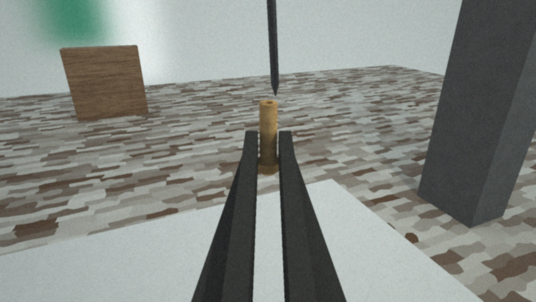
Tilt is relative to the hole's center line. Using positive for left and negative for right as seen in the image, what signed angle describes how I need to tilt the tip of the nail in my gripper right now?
3°
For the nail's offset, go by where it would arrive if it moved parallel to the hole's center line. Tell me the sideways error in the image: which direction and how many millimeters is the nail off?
Right, 2.6 mm
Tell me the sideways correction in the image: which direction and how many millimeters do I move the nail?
Left, 2.6 mm
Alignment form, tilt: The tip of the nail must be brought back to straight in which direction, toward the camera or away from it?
The tip must be brought back 6° toward the camera.
